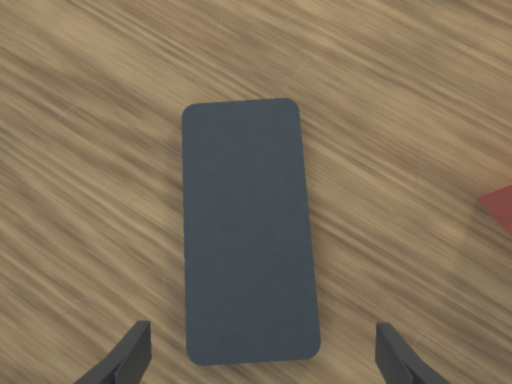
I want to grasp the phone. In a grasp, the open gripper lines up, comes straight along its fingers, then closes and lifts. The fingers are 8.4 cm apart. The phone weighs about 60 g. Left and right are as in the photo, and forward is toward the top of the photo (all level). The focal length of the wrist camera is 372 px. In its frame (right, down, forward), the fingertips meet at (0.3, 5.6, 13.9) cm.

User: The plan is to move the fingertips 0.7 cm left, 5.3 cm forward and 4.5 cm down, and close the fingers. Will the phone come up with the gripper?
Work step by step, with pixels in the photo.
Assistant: Open fingertips: (168, 218) and (328, 218)
Their height above the table: 0.8 cm
Way in: clear.
The fingers overlap it by 0.3 cm from their tips.
Width at the pads: 6.6 cm
Once gripped, the pads press on it about 5° from head-on.
Weight: about 60 g
Center of mass: (246, 222)
The pads can hold that.
Answer: Yes.

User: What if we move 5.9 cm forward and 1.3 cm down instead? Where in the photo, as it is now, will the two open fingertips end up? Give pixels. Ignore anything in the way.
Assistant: (167, 194) and (357, 195)
